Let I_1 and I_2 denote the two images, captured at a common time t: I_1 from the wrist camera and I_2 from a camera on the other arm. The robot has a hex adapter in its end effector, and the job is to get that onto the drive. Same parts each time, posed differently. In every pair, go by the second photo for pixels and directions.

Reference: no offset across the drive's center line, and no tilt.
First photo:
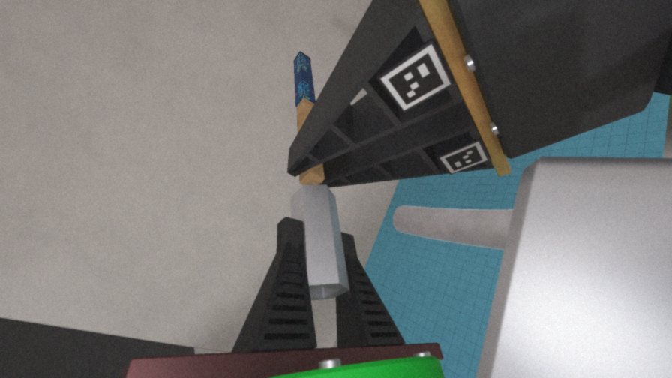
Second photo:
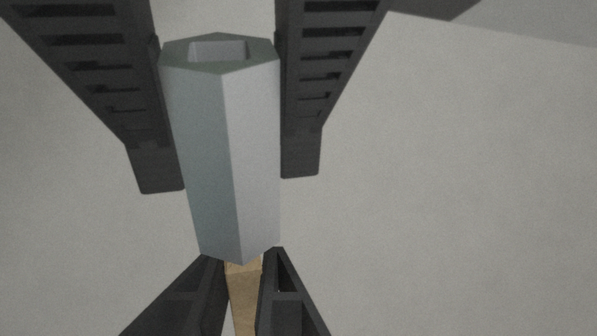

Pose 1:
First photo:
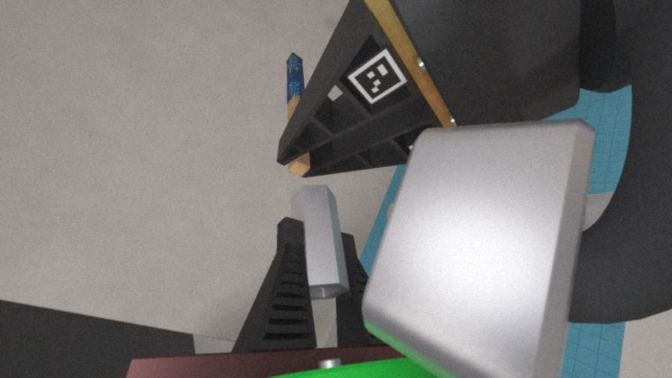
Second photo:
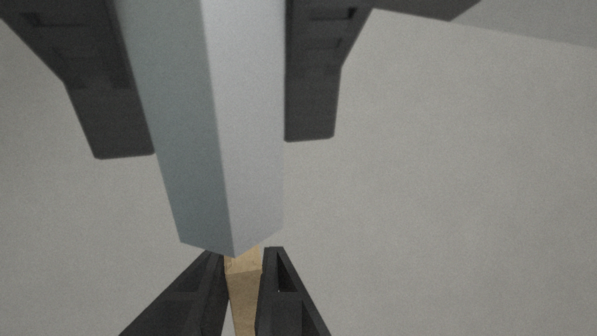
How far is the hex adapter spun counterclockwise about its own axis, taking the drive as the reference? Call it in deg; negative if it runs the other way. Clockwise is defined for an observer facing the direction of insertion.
0

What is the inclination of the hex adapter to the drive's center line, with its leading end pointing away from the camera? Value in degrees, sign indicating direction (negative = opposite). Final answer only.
0

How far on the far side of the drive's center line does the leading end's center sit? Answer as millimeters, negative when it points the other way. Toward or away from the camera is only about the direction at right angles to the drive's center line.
-9.7

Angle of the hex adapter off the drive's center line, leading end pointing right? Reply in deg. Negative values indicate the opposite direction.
0

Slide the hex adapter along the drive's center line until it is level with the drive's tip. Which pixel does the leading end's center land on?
(240, 285)

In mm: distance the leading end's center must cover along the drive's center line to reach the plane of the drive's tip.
23.6 mm

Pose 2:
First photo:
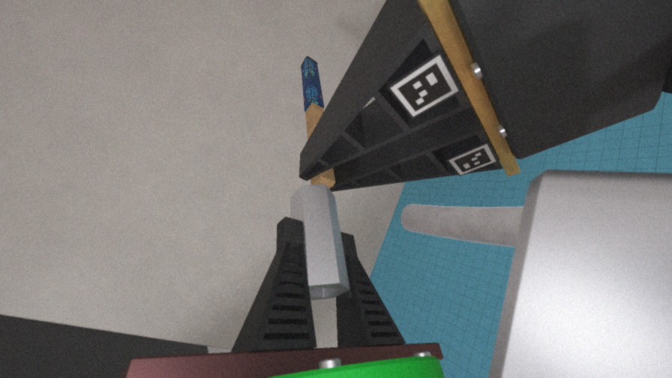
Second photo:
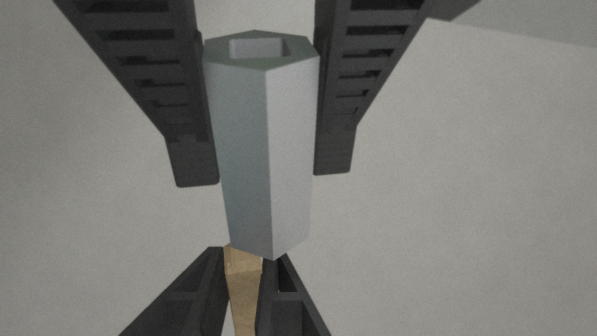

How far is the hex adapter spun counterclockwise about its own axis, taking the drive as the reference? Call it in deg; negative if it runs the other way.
-2

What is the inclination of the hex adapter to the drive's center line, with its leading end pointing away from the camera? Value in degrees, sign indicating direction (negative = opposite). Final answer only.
0

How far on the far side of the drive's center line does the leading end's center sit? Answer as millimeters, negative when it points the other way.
0.4

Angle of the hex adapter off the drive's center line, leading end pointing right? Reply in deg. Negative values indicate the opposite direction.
1

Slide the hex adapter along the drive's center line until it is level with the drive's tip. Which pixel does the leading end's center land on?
(269, 248)

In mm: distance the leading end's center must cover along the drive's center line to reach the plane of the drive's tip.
8.3 mm
